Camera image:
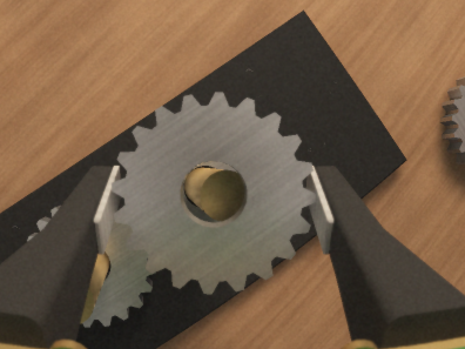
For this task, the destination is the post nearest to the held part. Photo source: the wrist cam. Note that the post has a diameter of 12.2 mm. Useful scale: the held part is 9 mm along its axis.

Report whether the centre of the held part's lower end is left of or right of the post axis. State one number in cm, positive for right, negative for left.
-0.4

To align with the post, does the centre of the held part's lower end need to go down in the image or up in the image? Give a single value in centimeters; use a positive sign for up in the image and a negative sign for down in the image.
-0.1

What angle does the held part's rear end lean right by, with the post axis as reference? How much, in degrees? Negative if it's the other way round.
-7

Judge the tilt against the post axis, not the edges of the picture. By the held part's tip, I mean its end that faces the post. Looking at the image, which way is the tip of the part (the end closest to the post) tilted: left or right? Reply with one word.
right
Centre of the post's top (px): (226, 196)
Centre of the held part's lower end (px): (213, 191)
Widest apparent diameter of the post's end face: 52 px
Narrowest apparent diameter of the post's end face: 51 px
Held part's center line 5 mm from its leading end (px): (213, 193)
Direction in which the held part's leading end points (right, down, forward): [0.00, 0.22, 0.98]

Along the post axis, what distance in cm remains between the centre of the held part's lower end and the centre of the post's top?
Can't tell exactly from nearly end-on: probably 0 to 1 cm. A side view would help.
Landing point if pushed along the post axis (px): (210, 190)
